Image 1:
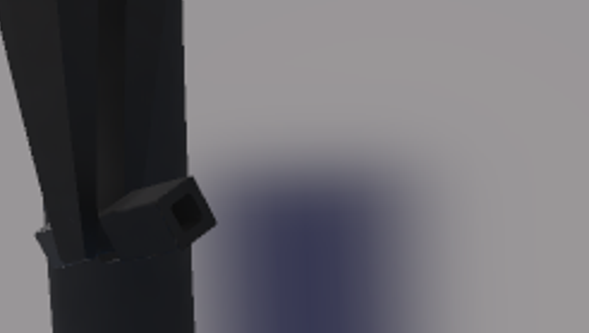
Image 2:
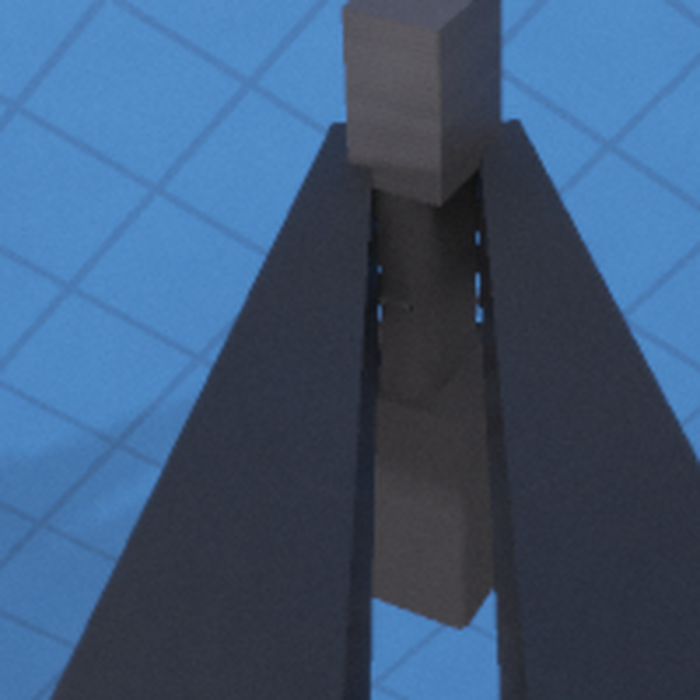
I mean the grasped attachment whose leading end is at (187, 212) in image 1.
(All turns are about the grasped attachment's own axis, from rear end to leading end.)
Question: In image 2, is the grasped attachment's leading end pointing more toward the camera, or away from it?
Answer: Away
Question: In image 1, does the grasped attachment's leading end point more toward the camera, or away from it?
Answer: Toward
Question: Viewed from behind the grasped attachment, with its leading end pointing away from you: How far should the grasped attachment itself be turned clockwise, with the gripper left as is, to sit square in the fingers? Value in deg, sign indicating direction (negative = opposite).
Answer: -28.6
